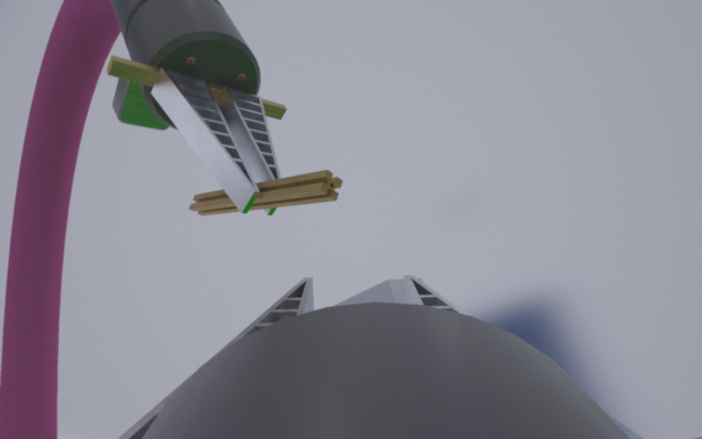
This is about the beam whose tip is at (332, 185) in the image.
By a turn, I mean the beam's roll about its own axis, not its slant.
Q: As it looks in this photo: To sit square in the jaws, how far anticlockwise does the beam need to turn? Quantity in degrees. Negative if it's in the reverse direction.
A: 22

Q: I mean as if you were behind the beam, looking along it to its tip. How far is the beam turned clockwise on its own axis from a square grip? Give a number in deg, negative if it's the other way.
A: -22

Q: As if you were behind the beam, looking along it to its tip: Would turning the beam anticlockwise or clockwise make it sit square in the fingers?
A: clockwise

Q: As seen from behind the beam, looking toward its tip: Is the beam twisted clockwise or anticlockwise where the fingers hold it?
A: anticlockwise

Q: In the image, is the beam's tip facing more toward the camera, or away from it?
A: toward
